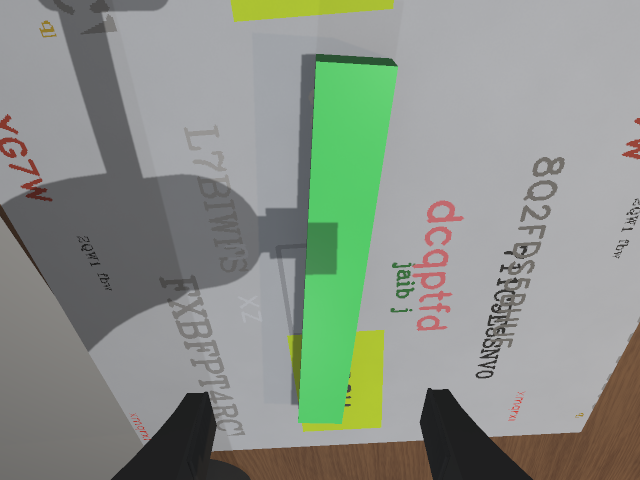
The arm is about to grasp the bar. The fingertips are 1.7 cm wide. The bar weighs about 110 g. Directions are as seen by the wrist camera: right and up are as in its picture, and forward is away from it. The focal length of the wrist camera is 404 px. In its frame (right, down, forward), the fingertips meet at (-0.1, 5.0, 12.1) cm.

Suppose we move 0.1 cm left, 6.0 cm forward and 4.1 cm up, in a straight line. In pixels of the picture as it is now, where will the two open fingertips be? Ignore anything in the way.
(246, 260) and (386, 258)

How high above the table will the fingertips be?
3.5 cm

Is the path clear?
Yes

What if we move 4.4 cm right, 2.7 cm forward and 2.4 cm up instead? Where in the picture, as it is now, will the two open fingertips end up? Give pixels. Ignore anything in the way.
(351, 311) and (522, 308)

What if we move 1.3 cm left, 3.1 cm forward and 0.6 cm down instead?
(199, 388) and (366, 386)

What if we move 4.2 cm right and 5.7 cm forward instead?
(343, 354) and (486, 352)
